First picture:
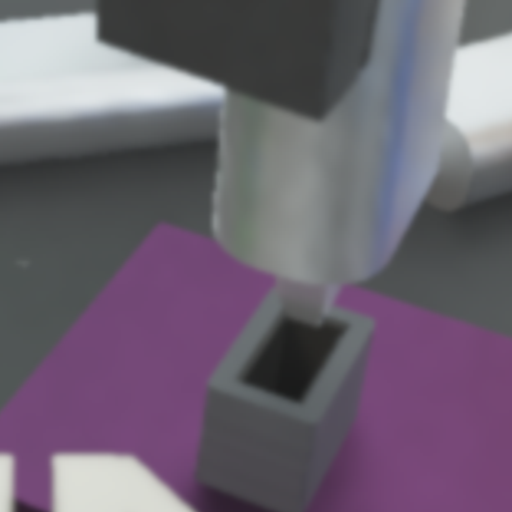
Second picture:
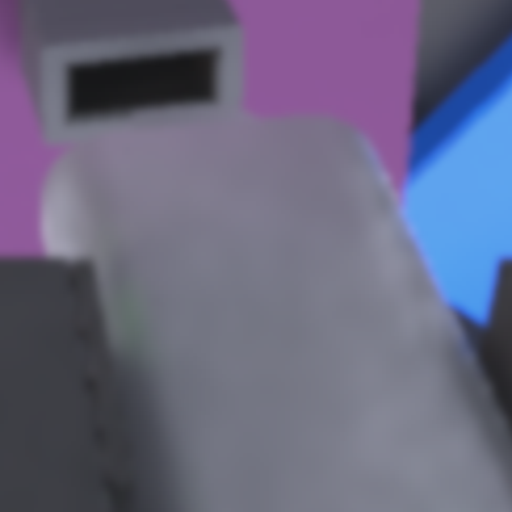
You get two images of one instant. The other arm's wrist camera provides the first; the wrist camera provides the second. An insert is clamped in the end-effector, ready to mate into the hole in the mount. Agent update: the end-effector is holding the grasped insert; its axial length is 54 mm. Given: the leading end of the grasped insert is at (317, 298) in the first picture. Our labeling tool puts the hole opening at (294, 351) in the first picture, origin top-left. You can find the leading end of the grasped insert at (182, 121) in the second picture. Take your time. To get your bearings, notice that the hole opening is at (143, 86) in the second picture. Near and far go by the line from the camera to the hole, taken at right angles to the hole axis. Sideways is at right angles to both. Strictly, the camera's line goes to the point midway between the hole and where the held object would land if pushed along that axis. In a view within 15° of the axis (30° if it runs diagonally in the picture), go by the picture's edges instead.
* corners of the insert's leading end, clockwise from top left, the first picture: (315, 270), (345, 279), (319, 326), (287, 317)
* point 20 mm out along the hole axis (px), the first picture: (332, 129)
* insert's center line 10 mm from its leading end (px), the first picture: (329, 191)
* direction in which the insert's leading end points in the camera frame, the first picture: [-0.01, 0.86, 0.51]
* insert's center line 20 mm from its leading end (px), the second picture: (241, 293)
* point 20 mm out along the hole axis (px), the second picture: (212, 255)
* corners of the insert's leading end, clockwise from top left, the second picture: (137, 110), (227, 103), (227, 132), (137, 139)
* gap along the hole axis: 4.1 mm
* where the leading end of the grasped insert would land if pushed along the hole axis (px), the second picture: (168, 89)
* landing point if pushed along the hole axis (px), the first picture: (309, 340)
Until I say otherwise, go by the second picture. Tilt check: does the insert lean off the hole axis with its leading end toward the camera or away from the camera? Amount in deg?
3° away
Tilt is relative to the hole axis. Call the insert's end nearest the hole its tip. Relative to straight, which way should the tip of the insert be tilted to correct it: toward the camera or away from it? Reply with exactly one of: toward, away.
toward
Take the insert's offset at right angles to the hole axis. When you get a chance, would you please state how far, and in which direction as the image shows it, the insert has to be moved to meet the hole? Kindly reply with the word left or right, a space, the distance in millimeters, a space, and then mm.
left 1.7 mm
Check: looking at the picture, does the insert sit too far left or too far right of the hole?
Too far right
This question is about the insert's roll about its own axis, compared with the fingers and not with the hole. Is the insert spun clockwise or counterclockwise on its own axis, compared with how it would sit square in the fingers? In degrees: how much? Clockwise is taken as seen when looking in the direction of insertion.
5° counterclockwise
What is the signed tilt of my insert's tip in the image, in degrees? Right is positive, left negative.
3°
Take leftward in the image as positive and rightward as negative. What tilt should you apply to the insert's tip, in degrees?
3°
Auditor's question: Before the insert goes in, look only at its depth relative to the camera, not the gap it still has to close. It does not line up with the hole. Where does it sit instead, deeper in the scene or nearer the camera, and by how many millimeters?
Deeper in the scene, 1.2 mm
